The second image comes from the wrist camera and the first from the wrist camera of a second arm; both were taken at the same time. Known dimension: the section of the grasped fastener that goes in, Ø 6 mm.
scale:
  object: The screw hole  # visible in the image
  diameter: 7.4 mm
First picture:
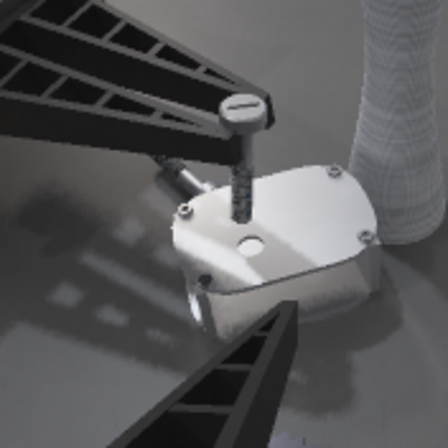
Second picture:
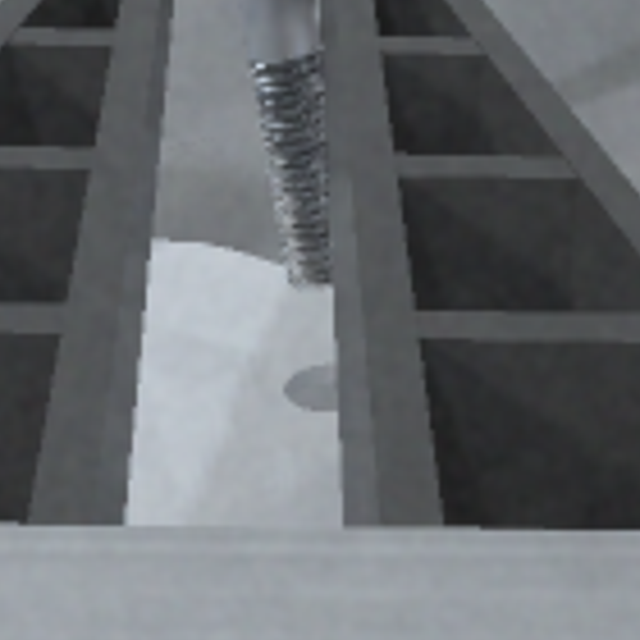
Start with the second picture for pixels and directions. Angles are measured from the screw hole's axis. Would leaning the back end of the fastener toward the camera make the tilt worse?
No
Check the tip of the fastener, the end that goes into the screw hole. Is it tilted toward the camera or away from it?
Toward the camera
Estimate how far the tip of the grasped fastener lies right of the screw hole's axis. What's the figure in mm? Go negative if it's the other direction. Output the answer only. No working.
0
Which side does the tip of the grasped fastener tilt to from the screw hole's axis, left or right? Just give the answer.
Right
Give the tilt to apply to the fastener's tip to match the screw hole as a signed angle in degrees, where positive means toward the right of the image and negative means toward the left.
-7°
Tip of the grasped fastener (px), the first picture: (241, 217)
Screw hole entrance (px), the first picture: (250, 245)
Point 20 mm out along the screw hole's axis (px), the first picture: (242, 193)
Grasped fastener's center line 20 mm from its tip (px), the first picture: (242, 157)
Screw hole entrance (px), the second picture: (330, 387)
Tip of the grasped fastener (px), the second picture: (325, 275)
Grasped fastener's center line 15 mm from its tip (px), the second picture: (293, 93)
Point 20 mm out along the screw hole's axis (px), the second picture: (318, 154)
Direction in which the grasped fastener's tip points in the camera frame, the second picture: [0.16, 0.96, 0.21]
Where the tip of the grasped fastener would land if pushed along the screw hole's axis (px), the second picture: (331, 397)
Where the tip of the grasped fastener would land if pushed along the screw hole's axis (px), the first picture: (245, 243)
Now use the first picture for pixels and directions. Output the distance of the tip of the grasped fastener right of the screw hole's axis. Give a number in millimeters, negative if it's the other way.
-1
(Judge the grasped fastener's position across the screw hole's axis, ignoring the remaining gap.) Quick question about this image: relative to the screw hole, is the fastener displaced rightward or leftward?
It's displaced leftward.
